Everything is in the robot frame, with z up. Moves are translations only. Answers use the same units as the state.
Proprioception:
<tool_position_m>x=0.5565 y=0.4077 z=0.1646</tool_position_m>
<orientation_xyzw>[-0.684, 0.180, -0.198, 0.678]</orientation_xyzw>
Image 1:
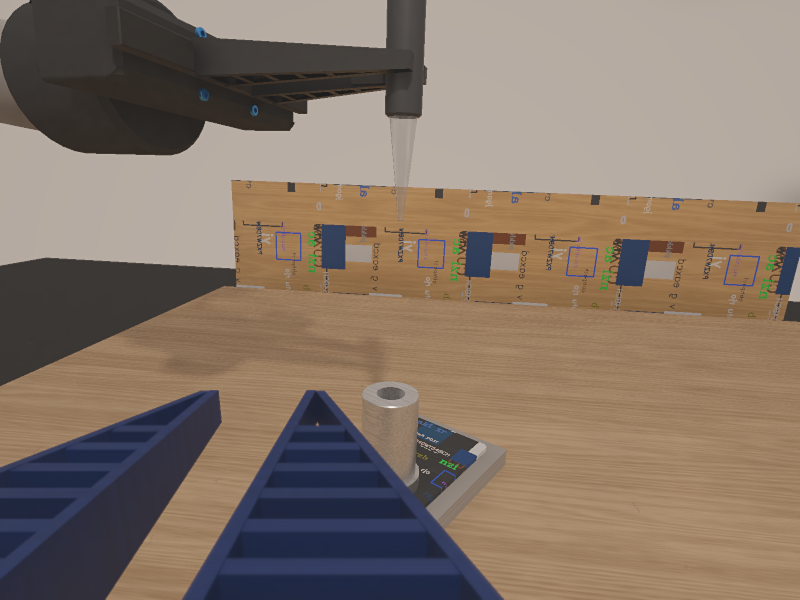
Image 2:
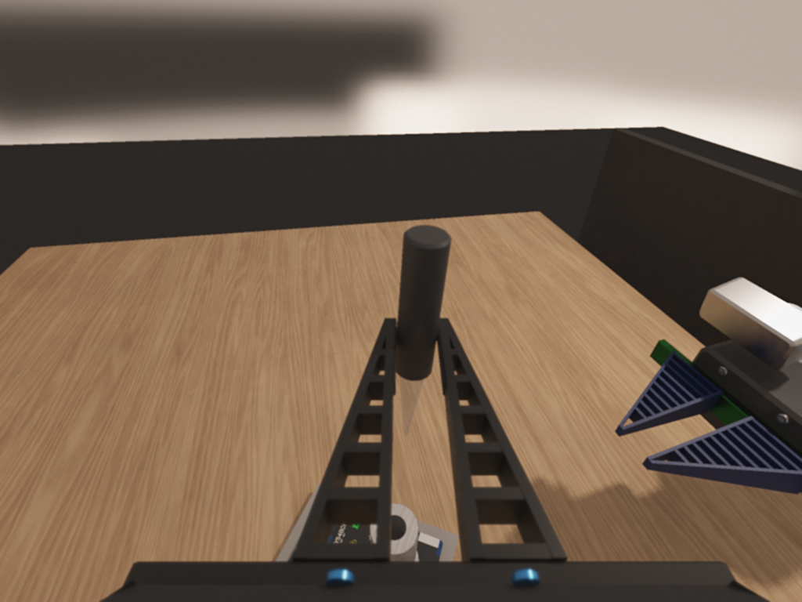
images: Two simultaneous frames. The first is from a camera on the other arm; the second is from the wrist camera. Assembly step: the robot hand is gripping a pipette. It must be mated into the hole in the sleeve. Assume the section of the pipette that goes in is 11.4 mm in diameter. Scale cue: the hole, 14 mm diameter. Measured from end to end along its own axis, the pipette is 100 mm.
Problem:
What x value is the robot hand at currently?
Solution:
0.5565 m
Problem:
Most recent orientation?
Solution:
[-0.684, 0.180, -0.198, 0.678]
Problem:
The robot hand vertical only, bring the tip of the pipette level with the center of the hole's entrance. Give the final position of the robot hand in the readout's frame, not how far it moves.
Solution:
x=0.5565 y=0.4077 z=0.0814
